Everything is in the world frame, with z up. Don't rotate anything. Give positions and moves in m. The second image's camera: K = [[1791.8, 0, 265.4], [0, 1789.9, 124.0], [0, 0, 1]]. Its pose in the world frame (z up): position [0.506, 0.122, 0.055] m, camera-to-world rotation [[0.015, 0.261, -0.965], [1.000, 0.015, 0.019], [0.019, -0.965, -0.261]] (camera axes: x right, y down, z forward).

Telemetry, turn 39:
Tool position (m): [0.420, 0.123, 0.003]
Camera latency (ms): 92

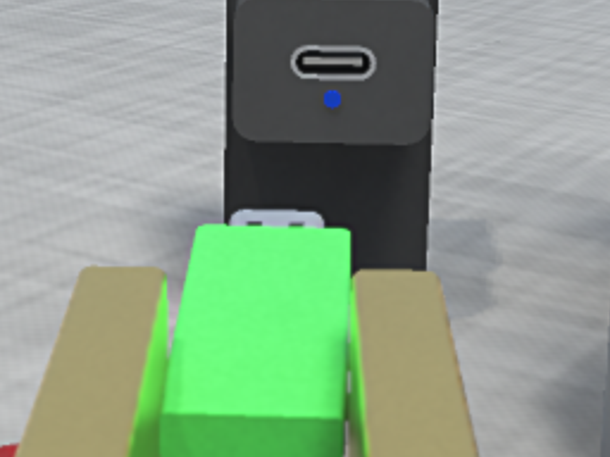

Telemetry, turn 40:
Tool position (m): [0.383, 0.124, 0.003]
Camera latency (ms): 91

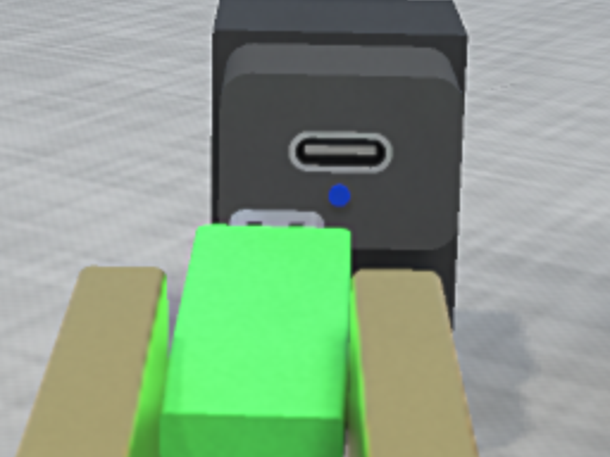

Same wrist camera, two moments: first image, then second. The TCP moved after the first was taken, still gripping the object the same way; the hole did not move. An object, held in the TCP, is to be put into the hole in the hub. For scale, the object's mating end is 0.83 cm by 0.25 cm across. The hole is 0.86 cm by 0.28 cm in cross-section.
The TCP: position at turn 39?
[0.420, 0.123, 0.003]
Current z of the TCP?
0.003
